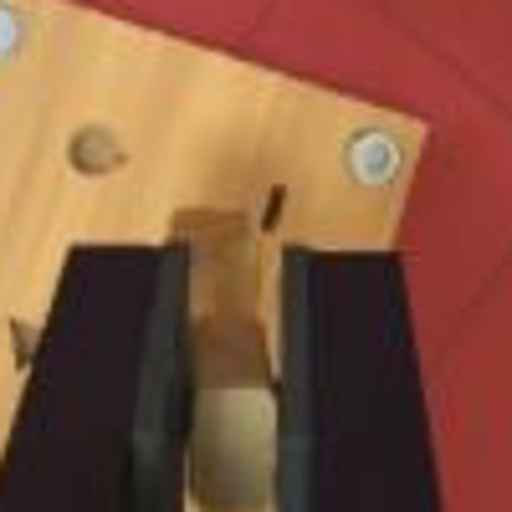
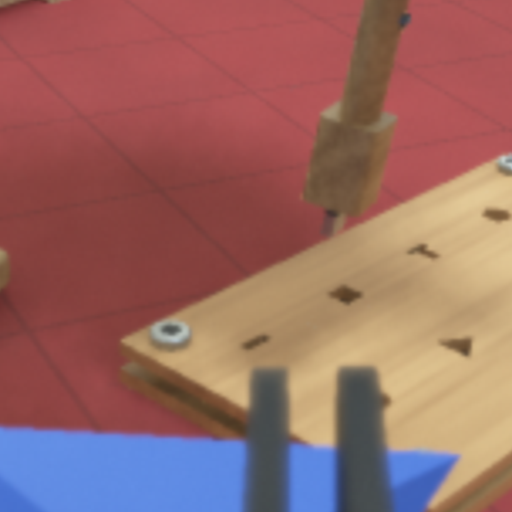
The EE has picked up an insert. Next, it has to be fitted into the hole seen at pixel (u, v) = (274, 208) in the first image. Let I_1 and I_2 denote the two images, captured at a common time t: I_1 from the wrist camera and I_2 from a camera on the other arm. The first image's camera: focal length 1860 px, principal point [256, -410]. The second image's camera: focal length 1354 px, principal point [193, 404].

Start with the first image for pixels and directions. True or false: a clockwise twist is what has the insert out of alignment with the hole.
False
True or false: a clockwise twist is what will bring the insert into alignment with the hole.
True
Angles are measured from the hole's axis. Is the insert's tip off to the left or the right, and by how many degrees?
The right, 7°
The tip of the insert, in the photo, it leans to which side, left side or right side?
right
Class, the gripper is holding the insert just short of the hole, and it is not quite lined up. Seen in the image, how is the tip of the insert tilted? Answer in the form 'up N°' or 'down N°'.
up 5°
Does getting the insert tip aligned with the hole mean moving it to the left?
no
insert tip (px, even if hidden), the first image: [208, 241]
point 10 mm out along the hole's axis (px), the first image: [291, 225]
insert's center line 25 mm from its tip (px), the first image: [218, 321]
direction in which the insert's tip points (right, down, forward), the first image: [-0.06, 0.06, 1.00]
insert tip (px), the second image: [331, 231]
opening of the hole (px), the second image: [255, 342]
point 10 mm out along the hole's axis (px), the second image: [258, 283]
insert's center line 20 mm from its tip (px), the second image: [364, 93]
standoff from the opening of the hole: 21 mm
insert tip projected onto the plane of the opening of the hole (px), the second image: [321, 362]
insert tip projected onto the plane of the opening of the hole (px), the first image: [180, 204]
